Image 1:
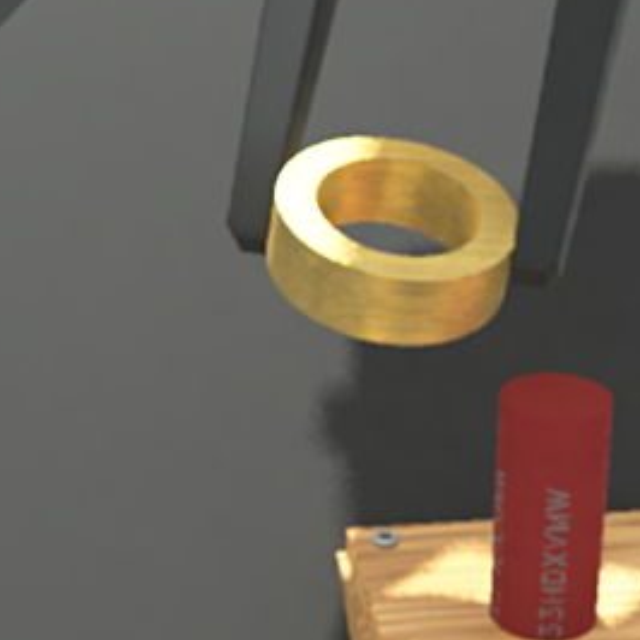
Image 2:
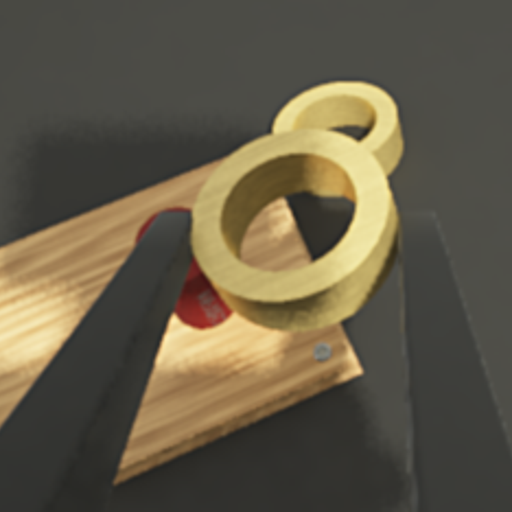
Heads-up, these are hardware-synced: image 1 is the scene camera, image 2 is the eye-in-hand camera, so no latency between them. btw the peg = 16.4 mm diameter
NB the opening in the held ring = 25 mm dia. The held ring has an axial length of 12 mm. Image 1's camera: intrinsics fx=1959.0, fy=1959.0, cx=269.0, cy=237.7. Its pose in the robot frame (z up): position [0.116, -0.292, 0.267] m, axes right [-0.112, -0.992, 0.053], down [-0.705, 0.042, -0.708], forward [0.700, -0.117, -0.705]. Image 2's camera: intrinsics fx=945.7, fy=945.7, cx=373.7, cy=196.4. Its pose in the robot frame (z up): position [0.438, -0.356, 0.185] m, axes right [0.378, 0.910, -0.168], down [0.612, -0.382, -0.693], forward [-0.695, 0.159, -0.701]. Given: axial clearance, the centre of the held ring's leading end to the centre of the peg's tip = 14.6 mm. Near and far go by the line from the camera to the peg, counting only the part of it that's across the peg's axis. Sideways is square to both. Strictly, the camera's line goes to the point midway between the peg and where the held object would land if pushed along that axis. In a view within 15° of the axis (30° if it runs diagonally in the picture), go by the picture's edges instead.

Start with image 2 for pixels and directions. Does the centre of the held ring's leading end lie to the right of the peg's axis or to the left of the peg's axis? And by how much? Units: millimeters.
right, 23.1 mm
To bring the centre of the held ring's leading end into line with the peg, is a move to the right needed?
no
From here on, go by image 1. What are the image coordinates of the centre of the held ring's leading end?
(385, 270)
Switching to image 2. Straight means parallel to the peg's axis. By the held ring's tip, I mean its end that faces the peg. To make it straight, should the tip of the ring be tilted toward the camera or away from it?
The tip should be tilted 15.5° away from the camera.
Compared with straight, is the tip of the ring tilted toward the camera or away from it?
The tip is tilted 15.5° toward the camera.
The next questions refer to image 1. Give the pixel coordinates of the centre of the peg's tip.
(556, 396)
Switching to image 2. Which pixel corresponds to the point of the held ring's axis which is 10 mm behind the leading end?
(290, 215)
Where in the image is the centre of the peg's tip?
(174, 244)
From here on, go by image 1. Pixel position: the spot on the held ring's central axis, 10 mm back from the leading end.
(396, 216)
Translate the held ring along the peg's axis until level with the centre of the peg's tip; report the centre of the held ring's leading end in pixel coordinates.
(383, 359)
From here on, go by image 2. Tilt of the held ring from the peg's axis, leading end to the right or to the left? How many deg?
right, 5.7°
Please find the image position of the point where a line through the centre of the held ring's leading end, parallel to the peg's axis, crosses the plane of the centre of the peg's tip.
(310, 269)
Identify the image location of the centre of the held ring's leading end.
(305, 244)
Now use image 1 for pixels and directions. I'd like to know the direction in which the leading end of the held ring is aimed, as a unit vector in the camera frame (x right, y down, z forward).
[-0.13, 0.80, 0.58]
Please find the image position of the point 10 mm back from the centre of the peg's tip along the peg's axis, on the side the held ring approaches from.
(559, 334)
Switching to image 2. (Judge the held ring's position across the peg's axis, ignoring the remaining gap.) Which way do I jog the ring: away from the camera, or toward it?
away
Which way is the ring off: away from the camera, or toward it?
toward
